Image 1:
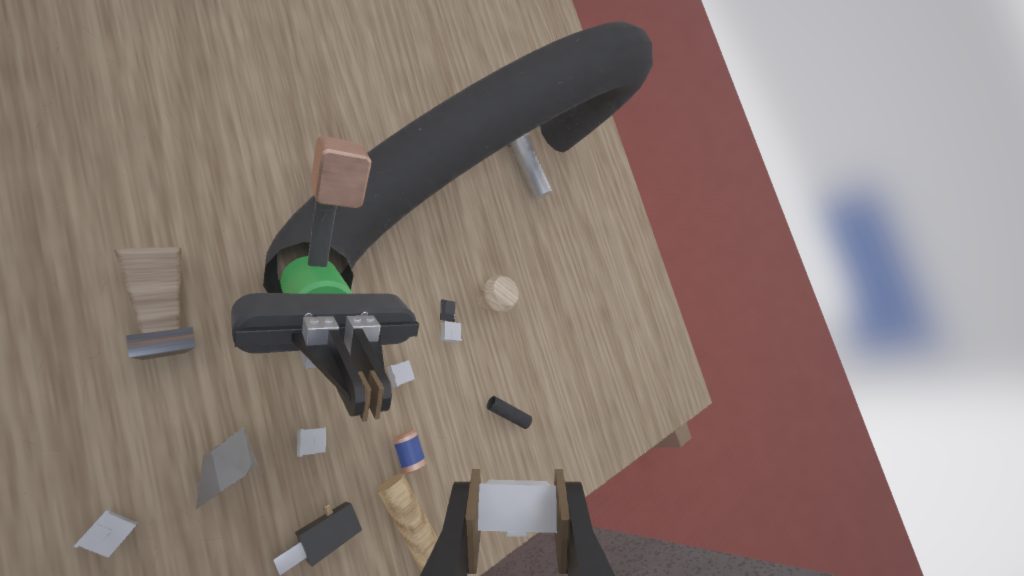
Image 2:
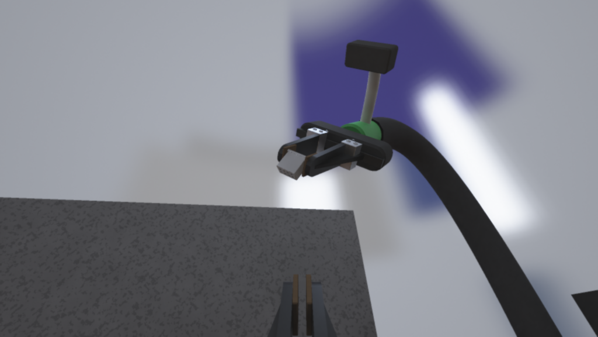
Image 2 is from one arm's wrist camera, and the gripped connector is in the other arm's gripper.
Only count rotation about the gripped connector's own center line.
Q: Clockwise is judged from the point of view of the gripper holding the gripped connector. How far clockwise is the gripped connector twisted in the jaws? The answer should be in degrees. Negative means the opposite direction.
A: 1

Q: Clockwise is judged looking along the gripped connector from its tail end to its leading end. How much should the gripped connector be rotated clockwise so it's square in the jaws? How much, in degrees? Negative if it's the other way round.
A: -1
